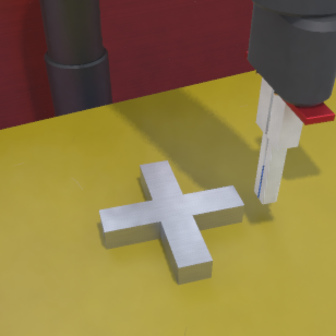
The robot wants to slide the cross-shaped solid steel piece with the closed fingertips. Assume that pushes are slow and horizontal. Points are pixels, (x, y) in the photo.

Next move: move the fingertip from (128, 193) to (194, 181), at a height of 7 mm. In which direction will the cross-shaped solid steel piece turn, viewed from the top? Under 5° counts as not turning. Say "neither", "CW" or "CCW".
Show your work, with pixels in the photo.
In the photo, it goes mostly right.
The center of mass is at (172, 216).
The push's line passes above the center of mass.
Pushing right, above the center of mass, turns it clockwise.
Answer: CW
